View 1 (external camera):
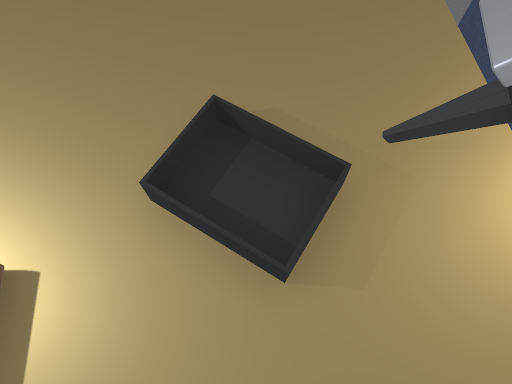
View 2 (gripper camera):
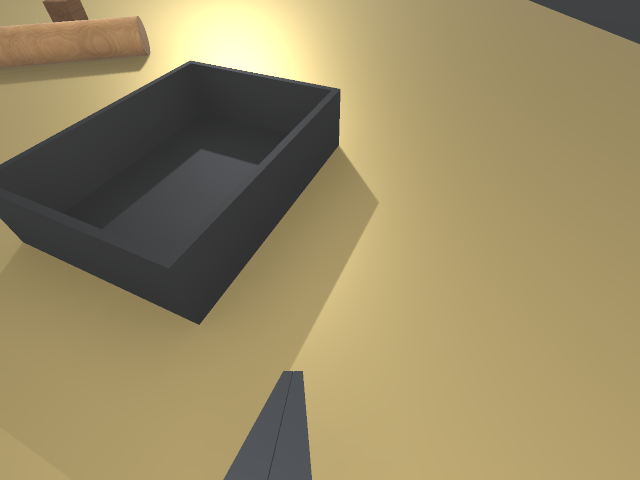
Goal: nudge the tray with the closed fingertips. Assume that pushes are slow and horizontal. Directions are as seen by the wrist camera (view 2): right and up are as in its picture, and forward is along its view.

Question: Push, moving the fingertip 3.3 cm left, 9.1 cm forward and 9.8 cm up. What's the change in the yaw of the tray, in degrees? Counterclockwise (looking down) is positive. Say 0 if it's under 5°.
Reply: 18
